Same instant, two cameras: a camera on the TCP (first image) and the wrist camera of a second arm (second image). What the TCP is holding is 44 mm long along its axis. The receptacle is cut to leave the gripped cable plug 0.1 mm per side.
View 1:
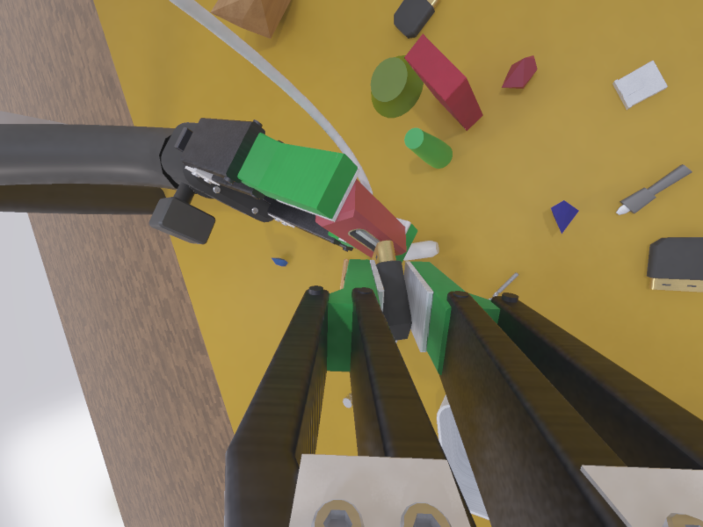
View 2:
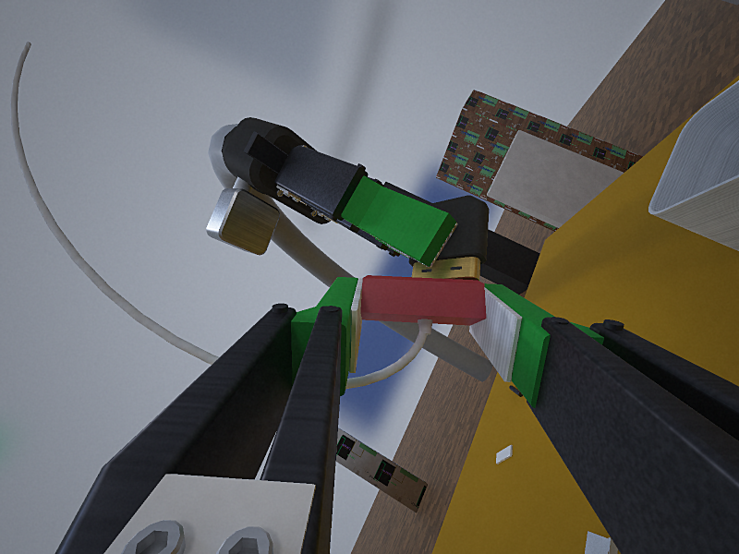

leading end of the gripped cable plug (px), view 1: (381, 251)
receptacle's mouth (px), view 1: (372, 243)
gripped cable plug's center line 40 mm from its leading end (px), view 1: (394, 332)
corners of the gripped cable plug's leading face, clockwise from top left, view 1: (377, 241), (393, 239), (384, 260), (370, 261)
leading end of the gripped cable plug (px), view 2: (442, 282)
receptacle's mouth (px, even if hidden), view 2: (425, 284)
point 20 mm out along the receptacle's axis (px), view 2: (425, 243)
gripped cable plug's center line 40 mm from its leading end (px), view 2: (450, 209)
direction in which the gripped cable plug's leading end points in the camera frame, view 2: [-0.19, 0.92, -0.35]
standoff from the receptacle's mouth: 0.2 cm
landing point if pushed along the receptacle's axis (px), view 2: (443, 285)
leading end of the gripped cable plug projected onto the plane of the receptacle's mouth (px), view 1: (381, 248)
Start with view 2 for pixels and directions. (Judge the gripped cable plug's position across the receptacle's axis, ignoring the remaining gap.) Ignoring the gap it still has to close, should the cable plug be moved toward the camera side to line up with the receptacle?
Yes
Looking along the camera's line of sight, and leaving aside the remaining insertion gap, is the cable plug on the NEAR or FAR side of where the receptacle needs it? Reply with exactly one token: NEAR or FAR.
FAR
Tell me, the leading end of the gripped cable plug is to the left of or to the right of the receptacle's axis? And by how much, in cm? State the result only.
right, 0.8 cm
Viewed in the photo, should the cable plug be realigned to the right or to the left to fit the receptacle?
Left
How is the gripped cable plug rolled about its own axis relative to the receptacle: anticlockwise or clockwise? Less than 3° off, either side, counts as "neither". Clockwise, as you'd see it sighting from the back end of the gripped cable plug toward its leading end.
clockwise
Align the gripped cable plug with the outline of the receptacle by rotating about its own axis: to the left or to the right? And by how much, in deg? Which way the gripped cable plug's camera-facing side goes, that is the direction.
right, 35°
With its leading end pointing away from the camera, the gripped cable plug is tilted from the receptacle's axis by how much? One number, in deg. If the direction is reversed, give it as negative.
-6
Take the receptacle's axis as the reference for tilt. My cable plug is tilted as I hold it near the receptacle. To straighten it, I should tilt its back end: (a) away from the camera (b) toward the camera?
b
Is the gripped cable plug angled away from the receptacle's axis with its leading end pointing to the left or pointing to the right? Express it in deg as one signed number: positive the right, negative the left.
-7
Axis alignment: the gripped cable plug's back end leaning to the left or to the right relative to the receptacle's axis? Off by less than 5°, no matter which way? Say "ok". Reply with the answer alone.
right
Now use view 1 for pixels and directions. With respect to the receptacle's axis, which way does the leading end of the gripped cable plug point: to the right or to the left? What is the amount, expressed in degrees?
left, 8°
